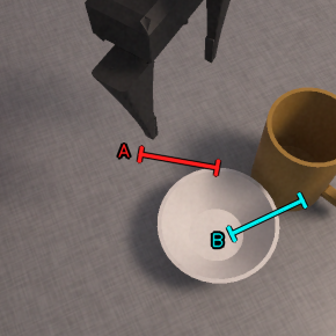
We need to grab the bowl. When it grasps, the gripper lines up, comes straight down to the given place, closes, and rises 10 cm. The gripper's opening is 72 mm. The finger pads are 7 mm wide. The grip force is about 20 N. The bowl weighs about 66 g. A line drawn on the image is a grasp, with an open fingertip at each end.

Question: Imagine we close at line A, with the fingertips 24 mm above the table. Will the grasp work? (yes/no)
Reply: no
